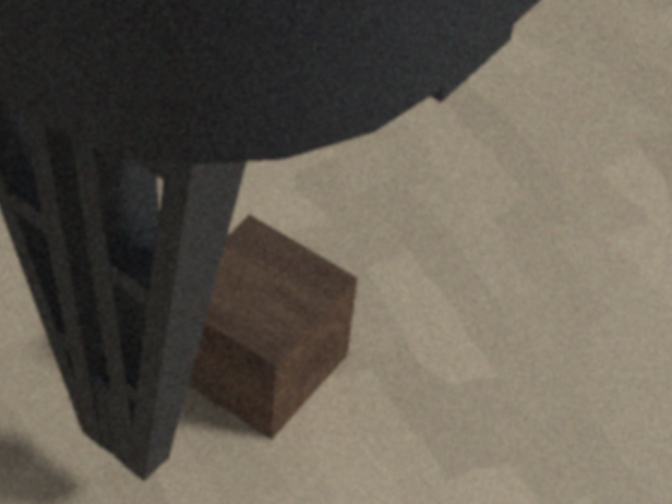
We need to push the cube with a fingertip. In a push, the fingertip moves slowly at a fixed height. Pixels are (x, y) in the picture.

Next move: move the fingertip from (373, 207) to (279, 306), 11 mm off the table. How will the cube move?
It slides along with almost no turn.
